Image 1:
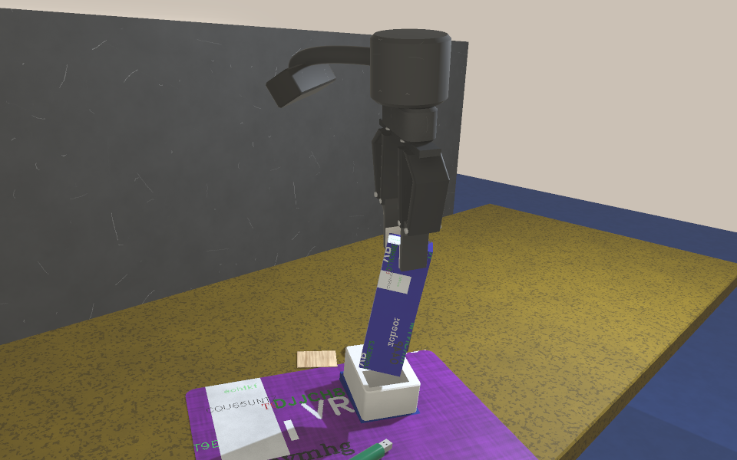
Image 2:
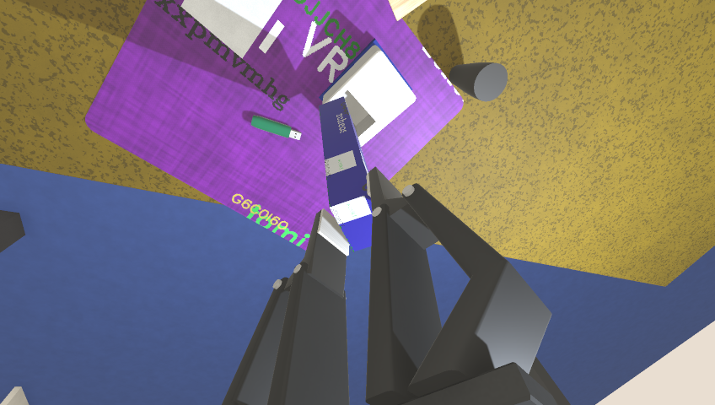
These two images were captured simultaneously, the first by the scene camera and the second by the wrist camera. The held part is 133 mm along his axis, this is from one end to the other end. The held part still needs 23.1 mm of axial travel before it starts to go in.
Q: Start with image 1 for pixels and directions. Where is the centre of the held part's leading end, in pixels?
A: (380, 365)
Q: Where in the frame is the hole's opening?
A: (385, 376)
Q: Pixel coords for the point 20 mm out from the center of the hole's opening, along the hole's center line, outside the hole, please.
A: (387, 360)
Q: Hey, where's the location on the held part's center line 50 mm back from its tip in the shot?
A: (391, 321)
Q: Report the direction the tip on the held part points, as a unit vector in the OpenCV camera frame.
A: [-0.19, 0.91, 0.37]
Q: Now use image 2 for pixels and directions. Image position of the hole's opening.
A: (352, 115)
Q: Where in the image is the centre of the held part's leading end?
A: (339, 121)
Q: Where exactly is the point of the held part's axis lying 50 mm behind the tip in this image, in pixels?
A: (345, 149)
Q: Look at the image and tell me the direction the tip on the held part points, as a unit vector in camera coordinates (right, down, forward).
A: [-0.15, -0.65, 0.74]
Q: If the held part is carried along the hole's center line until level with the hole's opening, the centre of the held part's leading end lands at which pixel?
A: (338, 113)
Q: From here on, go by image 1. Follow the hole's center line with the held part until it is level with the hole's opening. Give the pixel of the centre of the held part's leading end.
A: (378, 383)
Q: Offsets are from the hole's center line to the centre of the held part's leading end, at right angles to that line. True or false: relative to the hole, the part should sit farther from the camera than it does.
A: True
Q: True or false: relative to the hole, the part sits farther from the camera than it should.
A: False
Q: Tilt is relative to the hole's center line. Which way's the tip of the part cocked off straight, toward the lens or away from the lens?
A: Toward
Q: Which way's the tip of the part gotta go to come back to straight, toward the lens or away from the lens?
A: Away
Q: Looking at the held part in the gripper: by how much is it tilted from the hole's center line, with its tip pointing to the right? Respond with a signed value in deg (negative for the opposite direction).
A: -6
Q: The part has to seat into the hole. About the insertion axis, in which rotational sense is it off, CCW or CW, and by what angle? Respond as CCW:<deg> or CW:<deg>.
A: CW:24
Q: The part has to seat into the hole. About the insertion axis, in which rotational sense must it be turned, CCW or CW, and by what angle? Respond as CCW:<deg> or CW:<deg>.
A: CCW:24
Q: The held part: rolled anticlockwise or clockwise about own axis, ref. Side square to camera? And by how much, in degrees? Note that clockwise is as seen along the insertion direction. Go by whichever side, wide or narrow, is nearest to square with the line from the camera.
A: anticlockwise, 3°
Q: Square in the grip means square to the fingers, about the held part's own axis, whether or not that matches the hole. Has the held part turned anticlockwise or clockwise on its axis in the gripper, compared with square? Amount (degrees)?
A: clockwise, 24°
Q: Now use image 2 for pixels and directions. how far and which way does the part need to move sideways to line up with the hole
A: 13.7 mm right
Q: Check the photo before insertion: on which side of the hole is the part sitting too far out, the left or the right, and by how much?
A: The left, 13.7 mm
